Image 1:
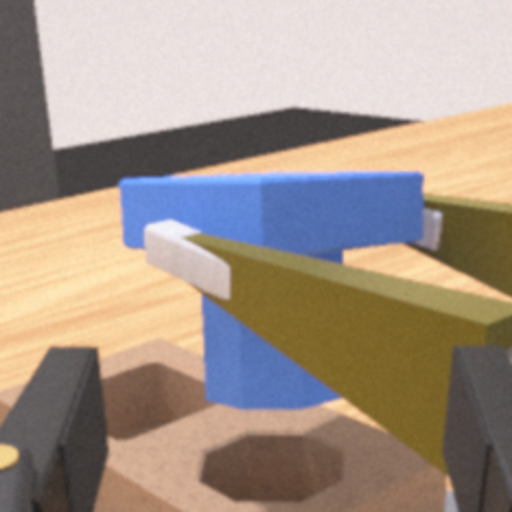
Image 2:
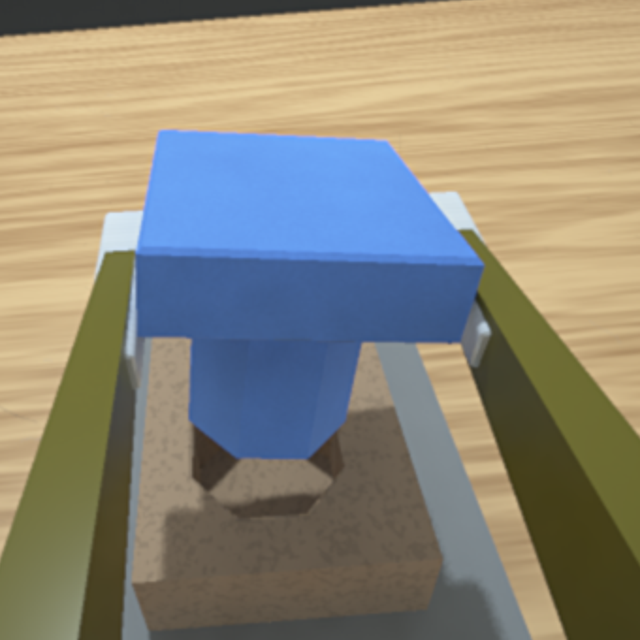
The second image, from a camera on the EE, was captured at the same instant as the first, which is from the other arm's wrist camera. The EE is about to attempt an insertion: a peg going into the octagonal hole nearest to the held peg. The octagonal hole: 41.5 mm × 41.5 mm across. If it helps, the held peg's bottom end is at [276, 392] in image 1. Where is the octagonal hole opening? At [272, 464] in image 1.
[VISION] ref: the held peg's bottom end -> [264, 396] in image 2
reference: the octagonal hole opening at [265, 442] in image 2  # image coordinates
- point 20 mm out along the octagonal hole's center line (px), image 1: [269, 402]
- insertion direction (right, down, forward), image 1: [0.03, 0.91, 0.41]
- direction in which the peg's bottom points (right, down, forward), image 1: [0.03, 0.97, 0.23]
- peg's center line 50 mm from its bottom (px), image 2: [285, 224]
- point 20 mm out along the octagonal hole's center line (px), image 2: [263, 397]
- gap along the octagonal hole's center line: 24.2 mm
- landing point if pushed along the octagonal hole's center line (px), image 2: [266, 451]
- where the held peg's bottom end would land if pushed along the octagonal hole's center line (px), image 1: [279, 467]

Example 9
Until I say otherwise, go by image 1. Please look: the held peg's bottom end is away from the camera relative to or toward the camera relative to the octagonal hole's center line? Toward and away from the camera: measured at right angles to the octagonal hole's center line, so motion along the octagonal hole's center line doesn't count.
toward

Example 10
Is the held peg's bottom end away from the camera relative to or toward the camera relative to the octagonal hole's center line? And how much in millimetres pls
toward, 2.2 mm

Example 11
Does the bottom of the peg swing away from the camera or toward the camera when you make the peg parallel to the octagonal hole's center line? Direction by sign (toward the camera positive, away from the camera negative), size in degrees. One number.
-11

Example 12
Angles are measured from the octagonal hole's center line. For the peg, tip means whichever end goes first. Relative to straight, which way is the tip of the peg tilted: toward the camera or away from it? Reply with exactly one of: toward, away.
toward

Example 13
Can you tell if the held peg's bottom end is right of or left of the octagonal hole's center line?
right

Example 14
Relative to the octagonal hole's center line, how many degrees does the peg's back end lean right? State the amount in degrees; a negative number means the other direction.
1
